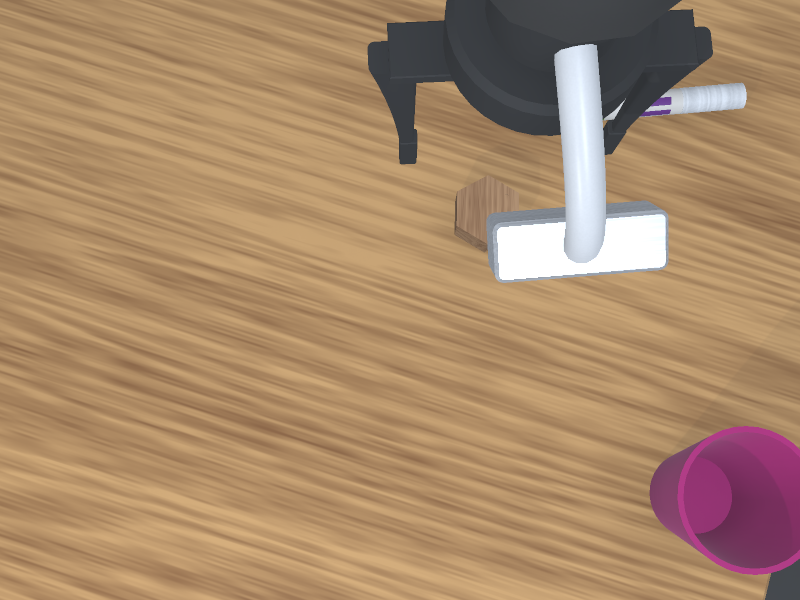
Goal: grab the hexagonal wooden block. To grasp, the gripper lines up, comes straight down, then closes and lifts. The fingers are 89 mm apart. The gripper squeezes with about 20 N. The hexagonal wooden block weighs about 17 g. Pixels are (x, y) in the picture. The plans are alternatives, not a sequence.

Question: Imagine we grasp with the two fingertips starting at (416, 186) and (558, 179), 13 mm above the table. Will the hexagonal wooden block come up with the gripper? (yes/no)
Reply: no

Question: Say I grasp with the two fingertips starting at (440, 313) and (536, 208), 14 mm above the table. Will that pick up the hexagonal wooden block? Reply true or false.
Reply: false

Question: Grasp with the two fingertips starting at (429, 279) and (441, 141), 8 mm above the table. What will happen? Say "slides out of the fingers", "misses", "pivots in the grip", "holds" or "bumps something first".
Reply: misses

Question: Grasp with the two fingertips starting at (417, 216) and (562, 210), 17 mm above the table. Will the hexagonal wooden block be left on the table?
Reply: No.

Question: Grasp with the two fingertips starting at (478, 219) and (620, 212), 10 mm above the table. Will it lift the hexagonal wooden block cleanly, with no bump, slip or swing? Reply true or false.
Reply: false

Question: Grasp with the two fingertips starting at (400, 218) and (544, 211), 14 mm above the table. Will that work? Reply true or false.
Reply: true

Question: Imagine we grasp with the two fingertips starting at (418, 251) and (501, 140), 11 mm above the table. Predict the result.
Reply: A finger catches its edge, and pushes it aside.

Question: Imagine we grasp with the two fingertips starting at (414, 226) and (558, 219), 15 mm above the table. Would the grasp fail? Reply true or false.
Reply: false
